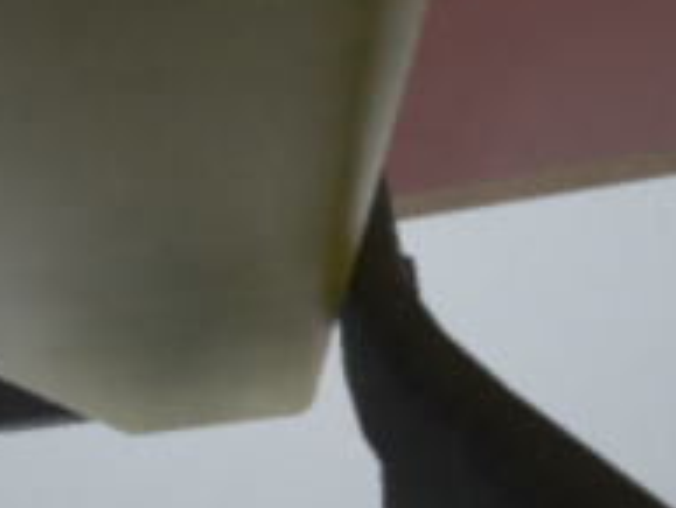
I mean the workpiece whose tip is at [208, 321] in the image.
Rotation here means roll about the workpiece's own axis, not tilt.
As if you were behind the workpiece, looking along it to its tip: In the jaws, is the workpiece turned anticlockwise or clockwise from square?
anticlockwise
